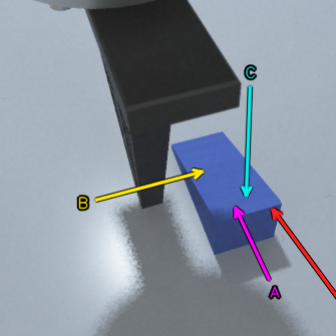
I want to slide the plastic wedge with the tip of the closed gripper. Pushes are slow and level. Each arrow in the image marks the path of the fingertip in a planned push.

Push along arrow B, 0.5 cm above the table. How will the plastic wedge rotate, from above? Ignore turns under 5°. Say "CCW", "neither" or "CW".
CW
